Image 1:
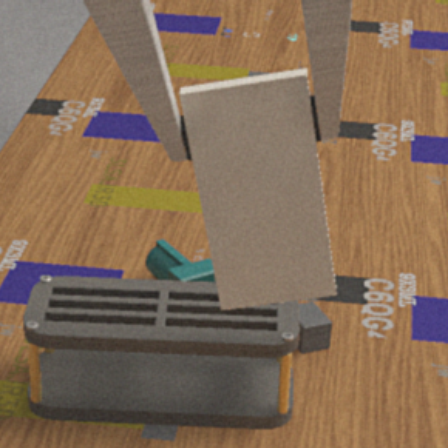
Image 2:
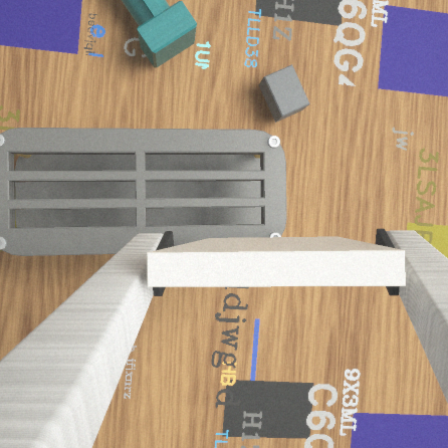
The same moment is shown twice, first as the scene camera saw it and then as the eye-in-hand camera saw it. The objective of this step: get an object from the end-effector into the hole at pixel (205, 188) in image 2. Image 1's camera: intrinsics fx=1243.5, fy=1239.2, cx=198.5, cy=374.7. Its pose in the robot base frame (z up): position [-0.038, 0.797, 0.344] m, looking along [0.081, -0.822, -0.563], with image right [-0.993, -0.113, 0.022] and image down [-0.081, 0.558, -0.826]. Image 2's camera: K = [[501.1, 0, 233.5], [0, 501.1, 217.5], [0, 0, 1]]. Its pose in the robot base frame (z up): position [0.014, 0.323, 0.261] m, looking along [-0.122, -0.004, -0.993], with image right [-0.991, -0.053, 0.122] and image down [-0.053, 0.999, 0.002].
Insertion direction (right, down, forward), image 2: [-0.12, 0.00, 0.99]

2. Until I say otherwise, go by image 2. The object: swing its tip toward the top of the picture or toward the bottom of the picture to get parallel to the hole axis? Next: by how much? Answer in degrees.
1 deg up

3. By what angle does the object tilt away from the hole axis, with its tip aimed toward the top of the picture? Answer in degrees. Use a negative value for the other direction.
-1
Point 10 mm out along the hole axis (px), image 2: [206, 187]
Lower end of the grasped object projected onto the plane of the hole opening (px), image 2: [263, 243]
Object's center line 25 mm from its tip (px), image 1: [270, 248]
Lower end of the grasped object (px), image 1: [278, 299]
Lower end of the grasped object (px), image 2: [273, 245]
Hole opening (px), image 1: [221, 310]
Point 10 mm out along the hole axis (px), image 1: [222, 291]

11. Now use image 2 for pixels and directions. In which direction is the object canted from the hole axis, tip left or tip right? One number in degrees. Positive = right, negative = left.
11
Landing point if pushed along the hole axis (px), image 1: [275, 340]
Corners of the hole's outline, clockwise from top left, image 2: [145, 180], [263, 179], [263, 197], [145, 198]
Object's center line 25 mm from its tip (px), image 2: [273, 249]

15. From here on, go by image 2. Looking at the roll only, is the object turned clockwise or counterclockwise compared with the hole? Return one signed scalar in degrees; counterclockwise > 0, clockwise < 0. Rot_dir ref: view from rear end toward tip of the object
0

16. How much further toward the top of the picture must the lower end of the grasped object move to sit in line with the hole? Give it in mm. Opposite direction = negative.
23

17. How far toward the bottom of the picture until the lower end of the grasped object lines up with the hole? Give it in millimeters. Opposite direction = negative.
-23
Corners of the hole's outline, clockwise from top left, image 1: [167, 303], [276, 308], [276, 316], [165, 312]
